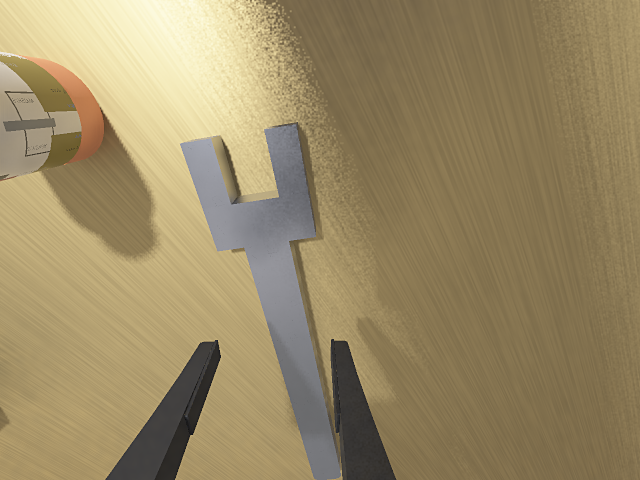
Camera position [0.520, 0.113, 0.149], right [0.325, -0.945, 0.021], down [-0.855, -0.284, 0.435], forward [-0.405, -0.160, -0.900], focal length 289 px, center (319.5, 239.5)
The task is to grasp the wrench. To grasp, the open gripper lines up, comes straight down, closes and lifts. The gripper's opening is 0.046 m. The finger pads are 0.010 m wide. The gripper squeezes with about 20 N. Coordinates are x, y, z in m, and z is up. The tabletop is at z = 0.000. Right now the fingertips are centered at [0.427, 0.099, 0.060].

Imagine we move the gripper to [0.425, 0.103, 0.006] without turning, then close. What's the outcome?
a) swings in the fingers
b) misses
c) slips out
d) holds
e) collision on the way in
a
